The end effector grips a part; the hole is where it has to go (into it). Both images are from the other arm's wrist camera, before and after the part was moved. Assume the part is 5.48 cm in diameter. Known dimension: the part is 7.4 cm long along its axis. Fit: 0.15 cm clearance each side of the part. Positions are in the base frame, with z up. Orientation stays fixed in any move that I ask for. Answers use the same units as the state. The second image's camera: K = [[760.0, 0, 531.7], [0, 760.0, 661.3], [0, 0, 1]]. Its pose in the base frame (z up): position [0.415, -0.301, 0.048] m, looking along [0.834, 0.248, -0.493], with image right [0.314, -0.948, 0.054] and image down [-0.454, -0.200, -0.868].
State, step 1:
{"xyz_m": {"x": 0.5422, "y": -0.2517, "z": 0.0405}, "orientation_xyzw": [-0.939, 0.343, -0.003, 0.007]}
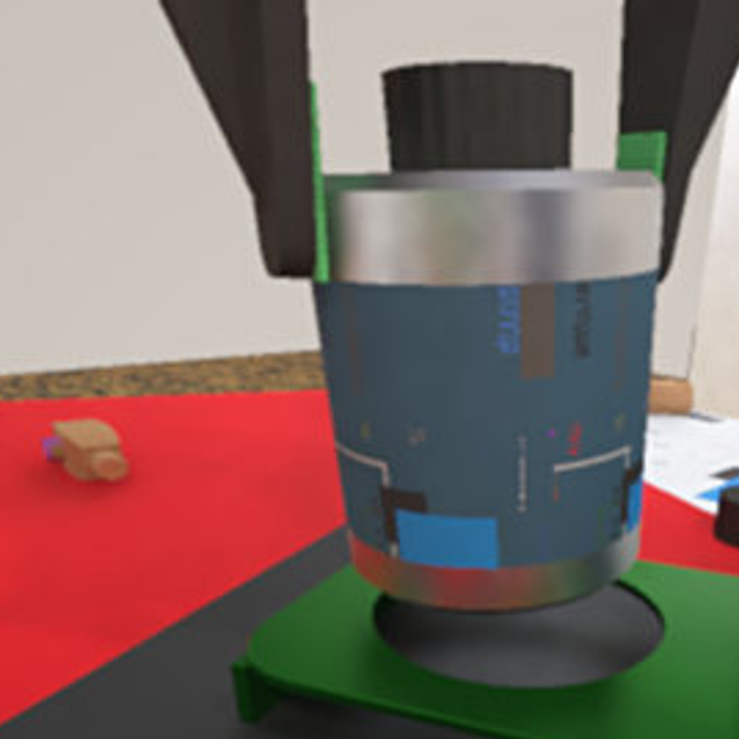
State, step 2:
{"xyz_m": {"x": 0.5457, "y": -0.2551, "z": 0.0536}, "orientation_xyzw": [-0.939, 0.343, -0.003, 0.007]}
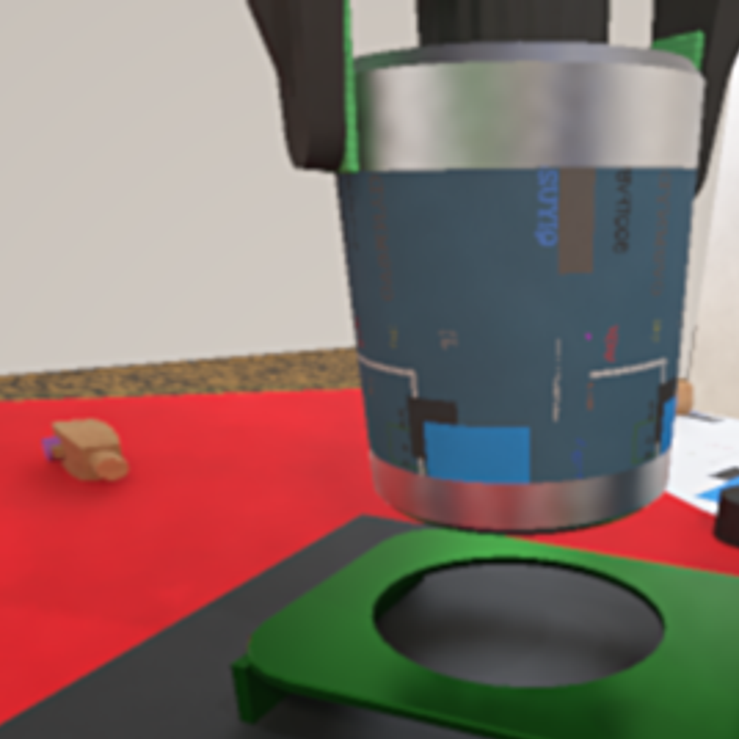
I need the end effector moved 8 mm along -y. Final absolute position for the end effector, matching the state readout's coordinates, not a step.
{"x": 0.5457, "y": -0.2631, "z": 0.0536}
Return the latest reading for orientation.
[-0.939, 0.343, -0.003, 0.007]
